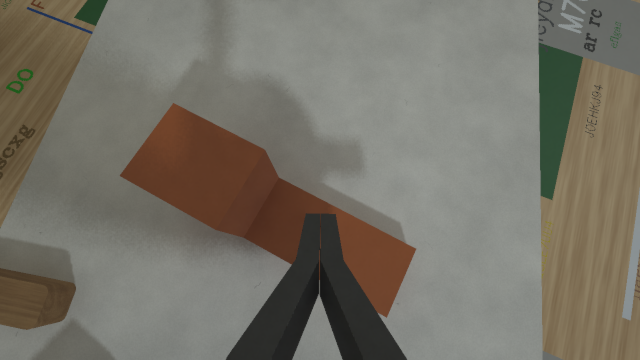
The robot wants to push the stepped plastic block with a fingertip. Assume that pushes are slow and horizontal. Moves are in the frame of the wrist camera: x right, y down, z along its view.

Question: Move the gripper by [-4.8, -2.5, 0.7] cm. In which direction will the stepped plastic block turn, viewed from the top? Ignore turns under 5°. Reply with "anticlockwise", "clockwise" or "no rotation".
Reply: no rotation

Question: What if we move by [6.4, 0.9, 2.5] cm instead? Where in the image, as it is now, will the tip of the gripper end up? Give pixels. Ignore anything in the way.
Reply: [449, 240]

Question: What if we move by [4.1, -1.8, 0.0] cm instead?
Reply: [419, 187]

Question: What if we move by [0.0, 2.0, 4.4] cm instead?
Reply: [320, 252]

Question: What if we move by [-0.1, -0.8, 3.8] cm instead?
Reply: [317, 204]

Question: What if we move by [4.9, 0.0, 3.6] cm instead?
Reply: [410, 219]

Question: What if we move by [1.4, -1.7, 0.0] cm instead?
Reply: [354, 191]
